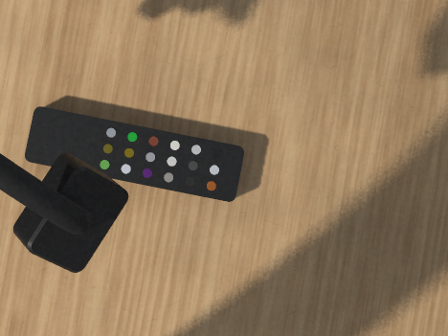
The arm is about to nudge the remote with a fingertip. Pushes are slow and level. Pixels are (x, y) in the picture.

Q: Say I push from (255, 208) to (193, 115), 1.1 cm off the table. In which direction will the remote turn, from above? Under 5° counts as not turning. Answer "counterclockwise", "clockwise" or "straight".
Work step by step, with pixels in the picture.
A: In the picture, it goes mostly up.
The center of mass is at (134, 154).
The push's line passes right of the center of mass.
Pushing up, right of the center of mass, turns it counterclockwise.
Answer: counterclockwise
